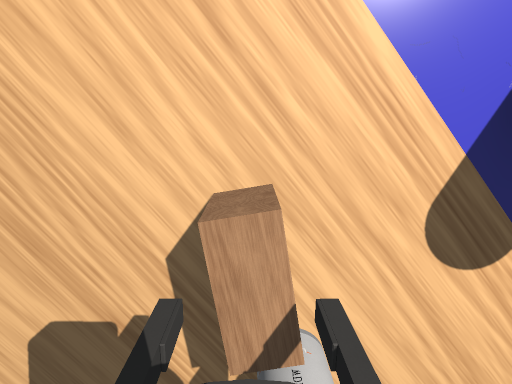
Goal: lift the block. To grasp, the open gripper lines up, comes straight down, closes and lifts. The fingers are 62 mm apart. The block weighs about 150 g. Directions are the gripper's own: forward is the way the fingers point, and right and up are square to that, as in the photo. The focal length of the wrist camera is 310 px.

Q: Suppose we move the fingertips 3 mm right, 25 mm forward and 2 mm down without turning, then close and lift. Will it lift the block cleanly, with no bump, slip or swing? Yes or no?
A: Yes
